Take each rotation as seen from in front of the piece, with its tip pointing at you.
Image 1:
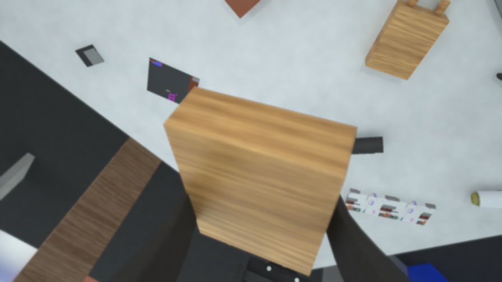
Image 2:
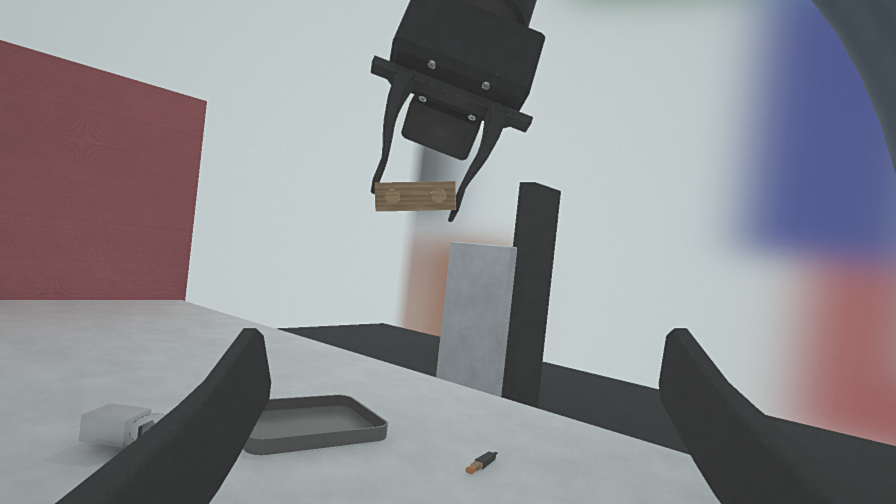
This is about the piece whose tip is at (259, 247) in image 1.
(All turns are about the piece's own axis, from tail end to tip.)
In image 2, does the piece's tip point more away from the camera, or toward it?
toward
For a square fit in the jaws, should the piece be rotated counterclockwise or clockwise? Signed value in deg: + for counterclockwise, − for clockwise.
-21
